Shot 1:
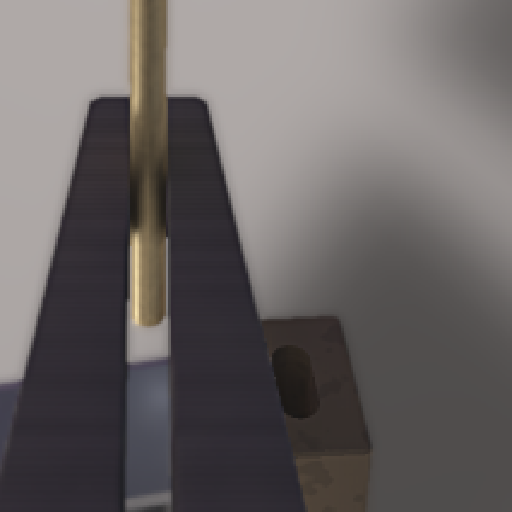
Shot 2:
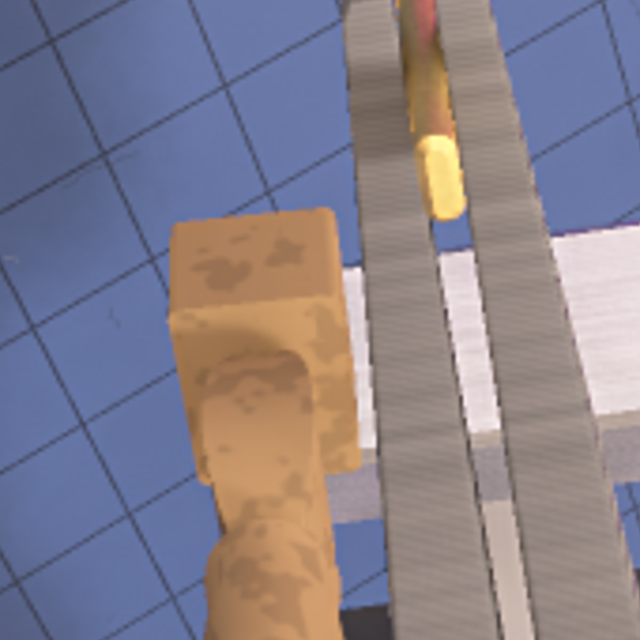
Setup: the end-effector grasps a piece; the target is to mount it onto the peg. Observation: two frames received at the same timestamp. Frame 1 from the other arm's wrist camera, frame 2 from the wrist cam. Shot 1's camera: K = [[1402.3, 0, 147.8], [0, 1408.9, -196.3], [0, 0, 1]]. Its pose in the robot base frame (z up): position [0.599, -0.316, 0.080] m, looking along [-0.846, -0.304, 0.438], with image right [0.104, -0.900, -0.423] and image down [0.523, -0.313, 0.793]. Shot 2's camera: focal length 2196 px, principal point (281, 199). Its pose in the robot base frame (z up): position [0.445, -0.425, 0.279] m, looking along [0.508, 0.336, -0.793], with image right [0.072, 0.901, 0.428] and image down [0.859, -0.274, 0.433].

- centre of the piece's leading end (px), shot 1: (294, 380)
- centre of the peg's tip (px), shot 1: (148, 300)
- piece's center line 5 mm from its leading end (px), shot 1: (292, 423)
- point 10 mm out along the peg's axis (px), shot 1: (148, 386)
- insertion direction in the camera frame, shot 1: [0.00, -0.90, -0.44]
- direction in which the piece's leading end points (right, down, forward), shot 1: [0.00, -0.91, -0.42]
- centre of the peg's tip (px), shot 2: (440, 185)
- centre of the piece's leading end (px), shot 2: (265, 301)
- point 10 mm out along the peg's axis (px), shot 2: (453, 276)
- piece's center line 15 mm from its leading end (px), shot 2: (269, 461)
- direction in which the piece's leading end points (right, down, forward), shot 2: [-0.02, -0.61, 0.79]
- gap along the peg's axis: 7.3 mm
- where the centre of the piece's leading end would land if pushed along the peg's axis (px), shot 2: (263, 234)
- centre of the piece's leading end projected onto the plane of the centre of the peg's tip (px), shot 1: (298, 317)

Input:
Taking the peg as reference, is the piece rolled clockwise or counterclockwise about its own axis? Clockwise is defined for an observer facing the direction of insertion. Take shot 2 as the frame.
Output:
clockwise

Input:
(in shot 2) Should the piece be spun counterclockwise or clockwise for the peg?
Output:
Counterclockwise

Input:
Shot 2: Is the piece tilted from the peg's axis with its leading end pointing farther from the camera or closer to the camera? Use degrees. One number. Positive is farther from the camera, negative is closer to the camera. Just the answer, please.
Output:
-1.4

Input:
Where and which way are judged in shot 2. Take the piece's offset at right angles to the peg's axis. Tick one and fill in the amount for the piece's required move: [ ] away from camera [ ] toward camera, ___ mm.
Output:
Toward camera, 3.0 mm

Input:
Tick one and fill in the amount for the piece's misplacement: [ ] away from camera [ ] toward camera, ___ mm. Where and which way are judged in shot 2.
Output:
Away from camera, 3.0 mm

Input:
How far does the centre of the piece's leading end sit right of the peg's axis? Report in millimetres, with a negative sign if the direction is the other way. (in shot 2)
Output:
-12.3

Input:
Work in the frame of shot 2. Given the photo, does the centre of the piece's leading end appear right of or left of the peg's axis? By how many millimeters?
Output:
12.3 mm left
